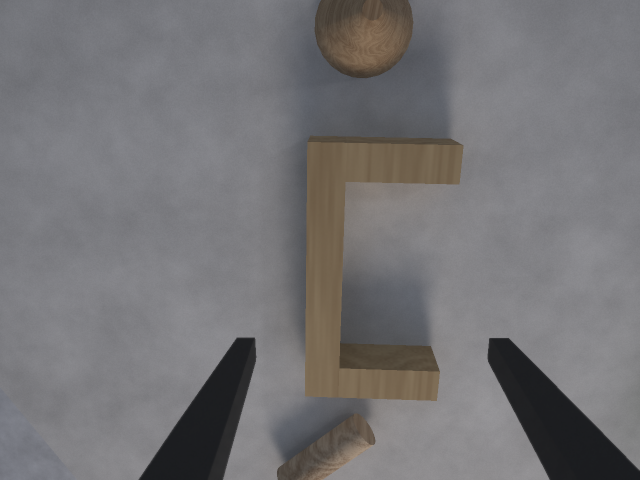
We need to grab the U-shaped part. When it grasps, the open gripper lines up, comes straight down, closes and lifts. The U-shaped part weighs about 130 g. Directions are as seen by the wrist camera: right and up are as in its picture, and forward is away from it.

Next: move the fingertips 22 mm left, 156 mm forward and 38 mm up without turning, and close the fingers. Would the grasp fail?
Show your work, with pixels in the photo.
Open fingertips: [251, 231] and [365, 230]
Their height above the table: 25 mm
Way in: clear.
The fingers overlap it by 8 mm from their tips.
Width at the pads: 22 mm
Once gripped, the pads press on it head-on.
Weight: about 130 g
Center of mass: [354, 271], 34 mm horizontally from the middle of where it's gripped
The pads can hold that.
Answer: No.
